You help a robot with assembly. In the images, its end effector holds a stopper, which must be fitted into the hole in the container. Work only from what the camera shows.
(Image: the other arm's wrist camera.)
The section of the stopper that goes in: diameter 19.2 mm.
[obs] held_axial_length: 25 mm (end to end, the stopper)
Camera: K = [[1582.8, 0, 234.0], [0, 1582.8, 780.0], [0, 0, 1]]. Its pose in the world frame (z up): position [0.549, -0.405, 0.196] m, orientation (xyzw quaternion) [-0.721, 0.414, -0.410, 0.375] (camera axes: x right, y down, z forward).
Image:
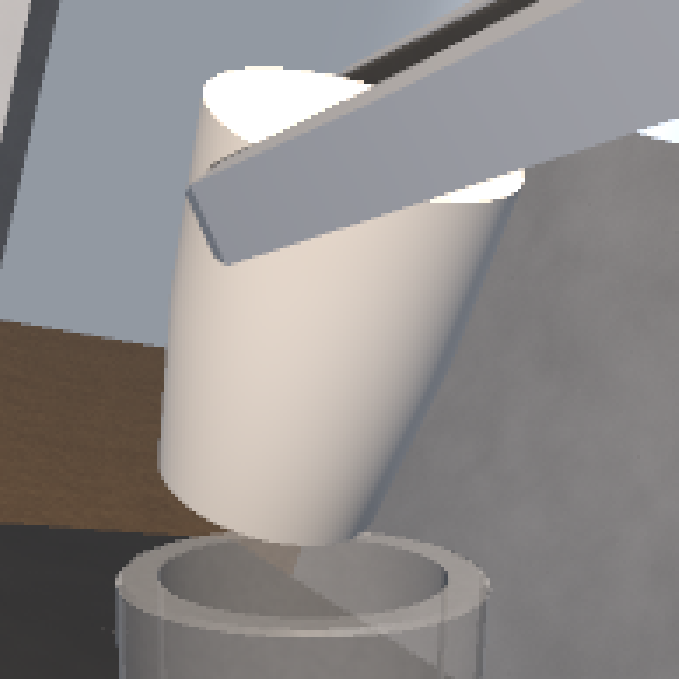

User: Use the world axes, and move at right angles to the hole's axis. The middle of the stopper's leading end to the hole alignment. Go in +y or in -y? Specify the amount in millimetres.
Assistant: -y, 4.1 mm

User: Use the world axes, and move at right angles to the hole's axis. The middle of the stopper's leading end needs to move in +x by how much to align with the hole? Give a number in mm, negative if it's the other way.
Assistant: -5.1

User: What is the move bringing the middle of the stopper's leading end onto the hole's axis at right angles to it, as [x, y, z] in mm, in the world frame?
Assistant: [-5.1, -4.1, 0.6]

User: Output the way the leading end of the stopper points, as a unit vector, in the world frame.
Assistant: [0.28, 0.05, -0.96]

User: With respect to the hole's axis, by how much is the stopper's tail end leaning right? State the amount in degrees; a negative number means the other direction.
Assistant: 14

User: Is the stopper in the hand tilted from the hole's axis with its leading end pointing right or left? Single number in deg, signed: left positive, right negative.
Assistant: 14

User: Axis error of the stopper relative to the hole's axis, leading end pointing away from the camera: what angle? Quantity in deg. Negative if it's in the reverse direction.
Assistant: 16

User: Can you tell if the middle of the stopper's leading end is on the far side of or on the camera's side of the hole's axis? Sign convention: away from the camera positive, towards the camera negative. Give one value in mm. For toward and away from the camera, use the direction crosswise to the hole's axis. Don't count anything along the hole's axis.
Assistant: 6.1

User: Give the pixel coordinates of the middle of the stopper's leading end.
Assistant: (268, 482)

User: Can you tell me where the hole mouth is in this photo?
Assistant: (302, 573)

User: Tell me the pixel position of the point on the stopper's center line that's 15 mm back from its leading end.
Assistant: (323, 283)

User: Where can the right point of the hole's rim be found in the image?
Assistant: (448, 574)

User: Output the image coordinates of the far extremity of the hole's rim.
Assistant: (301, 536)

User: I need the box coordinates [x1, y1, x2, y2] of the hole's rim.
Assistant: [157, 536, 448, 617]

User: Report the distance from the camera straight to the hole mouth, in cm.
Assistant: 11.0 cm

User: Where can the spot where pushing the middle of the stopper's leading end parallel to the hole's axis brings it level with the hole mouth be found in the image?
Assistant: (267, 549)
